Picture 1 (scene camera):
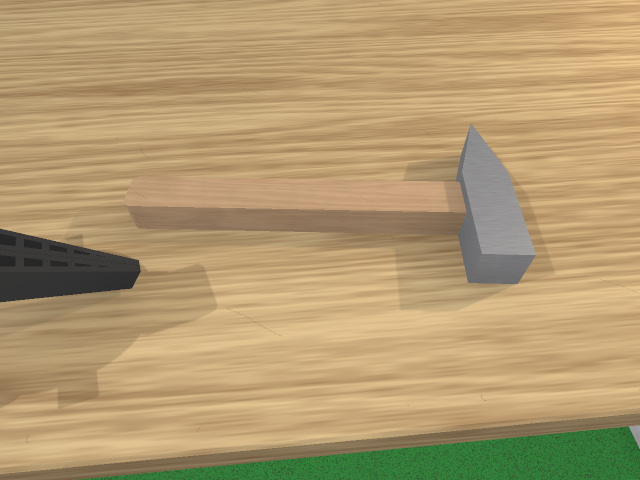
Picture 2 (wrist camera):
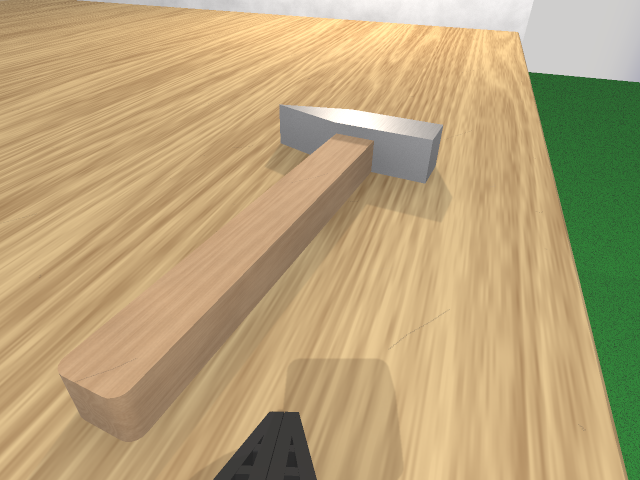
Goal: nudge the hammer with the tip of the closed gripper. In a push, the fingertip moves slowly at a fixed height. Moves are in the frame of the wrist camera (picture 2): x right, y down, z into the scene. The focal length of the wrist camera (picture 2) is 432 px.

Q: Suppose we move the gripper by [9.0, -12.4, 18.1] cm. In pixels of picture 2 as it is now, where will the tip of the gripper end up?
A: [432, 146]

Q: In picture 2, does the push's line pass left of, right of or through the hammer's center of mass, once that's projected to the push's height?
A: Right of it

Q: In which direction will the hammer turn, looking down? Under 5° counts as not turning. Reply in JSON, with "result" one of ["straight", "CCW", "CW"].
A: {"result": "CCW"}

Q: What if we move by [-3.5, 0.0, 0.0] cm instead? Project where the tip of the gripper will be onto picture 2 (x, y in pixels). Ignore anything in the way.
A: [164, 439]
